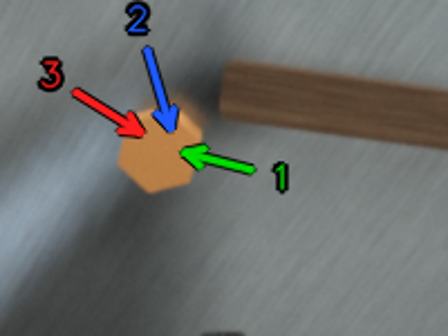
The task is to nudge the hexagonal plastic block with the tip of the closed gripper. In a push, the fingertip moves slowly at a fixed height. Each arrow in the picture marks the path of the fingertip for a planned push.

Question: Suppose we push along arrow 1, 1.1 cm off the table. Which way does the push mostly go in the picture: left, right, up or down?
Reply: left

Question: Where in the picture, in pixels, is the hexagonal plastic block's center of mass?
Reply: [161, 147]

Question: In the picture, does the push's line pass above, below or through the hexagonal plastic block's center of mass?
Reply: Through it

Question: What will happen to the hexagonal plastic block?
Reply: It slides along with almost no turn.
